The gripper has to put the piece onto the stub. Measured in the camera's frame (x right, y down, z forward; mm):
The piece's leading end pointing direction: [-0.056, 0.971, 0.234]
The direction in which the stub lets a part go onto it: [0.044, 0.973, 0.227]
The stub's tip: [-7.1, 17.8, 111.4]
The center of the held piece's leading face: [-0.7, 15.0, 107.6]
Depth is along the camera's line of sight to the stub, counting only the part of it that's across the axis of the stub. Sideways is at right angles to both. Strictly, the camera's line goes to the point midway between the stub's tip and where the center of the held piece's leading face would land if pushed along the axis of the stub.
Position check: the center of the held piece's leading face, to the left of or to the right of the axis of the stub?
Right

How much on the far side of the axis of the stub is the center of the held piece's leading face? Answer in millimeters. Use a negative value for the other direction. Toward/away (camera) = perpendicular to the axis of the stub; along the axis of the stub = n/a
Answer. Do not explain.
-3

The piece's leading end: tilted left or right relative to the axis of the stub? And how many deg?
Left, 6 degrees

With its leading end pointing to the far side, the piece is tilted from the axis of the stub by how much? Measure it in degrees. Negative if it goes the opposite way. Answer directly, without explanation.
1
